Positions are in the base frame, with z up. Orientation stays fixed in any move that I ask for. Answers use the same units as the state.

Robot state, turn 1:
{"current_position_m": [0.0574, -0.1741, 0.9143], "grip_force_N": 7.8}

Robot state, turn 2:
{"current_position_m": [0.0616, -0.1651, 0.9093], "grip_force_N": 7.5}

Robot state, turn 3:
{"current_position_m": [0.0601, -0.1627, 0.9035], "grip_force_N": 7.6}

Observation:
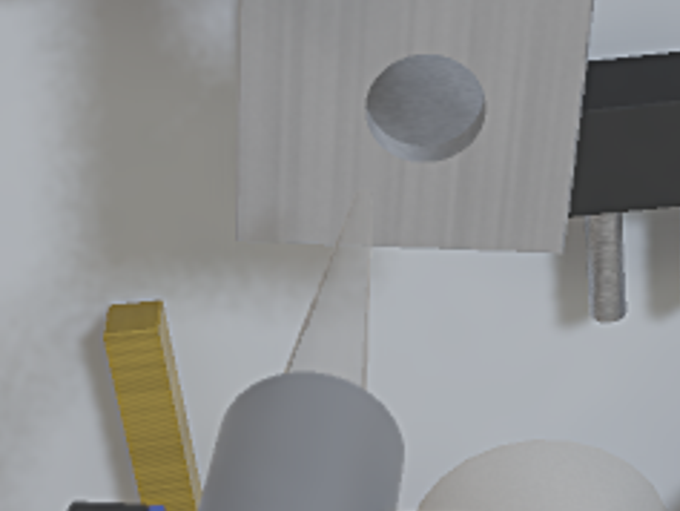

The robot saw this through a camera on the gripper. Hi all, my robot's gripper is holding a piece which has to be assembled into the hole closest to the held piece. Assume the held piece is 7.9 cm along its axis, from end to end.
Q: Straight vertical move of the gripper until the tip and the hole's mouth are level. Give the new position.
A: [0.0601, -0.1627, 0.8877]

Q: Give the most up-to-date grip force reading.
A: 7.6 N

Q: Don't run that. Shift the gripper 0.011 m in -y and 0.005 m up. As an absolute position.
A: [0.0601, -0.1737, 0.9085]
